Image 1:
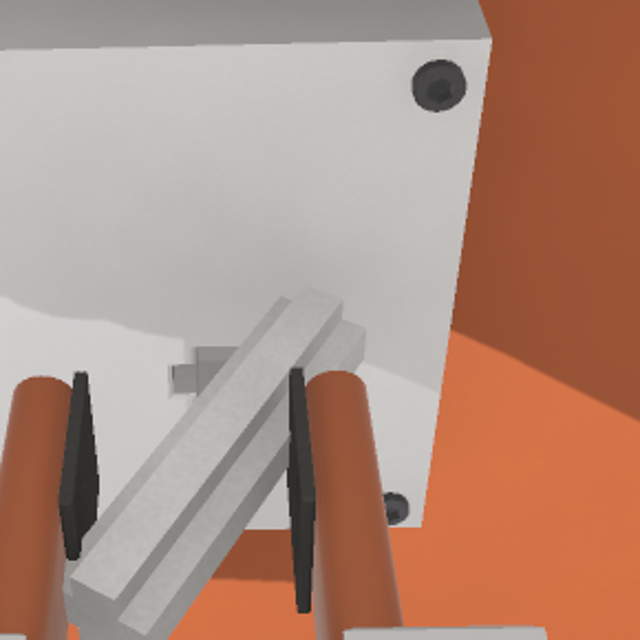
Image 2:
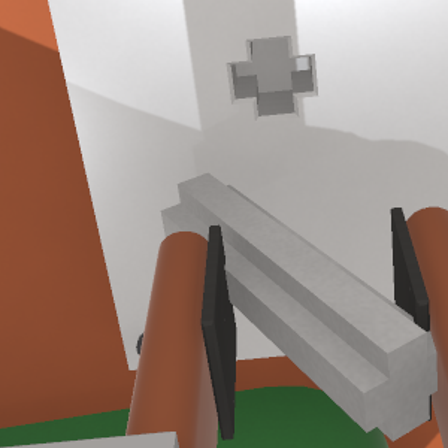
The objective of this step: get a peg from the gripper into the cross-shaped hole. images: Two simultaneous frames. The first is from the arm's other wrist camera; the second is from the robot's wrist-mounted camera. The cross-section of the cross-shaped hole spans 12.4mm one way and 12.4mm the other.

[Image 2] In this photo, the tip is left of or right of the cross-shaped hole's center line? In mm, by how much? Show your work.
Tip at [198, 212], cross-shaped hole at [272, 79]
Gap along the axis ≈ 8.0 mm
Pushed straight in, it lands at [201, 187]
Its miss has a component of 64.2 px left
Scale that way ≈ 6.3 px/mm
Offset = 64.2 / 6.3 = 10.2 mm
=> 10.2 mm left
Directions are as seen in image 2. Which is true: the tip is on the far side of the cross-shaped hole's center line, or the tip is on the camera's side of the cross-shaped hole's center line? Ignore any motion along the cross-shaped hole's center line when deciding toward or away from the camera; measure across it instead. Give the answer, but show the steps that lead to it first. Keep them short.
Image 2: tip at [198, 212], cross-shaped hole at [272, 79]
Image 1: tip at [322, 327], cross-shaped hole at [216, 381]
Let g be the gap along the axis, d the offset away from image 2's camera, and s the offset to the right in image 2
s ≈ -10.2 mm
In image 2 it looks 20.0 mm out along the axis: 0.36 g + 0.93 d + 0.1 s = 20.0
In image 1 it looks -6.6 mm out along the axis: 0.71 g - 0.69 d - 0.12 s = -6.6
Solving: g = 8.0 mm, d = 19.5 mm
=> Far side
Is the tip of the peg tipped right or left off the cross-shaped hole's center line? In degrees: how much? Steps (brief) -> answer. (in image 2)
Tip at [198, 212]
30 mm back along its center line: [307, 302]
If it were straight, that would be at [181, 338]
The difference has a component of 124.2 px right
At about 8.13 px/mm, that's 124.2 / 8.13 = 15.3 mm
Its tail end leans asin(15.3 / 30) = 31° that way, so its tip points left
=> 31° left
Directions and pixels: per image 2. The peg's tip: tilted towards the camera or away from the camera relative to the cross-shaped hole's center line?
Away
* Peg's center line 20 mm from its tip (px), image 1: [243, 431]
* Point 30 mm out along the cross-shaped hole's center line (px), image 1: [219, 558]
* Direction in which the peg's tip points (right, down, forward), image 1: [0.52, -0.56, 0.64]
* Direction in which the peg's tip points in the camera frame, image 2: [-0.54, -0.29, 0.79]
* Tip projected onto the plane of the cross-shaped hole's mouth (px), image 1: [317, 285]
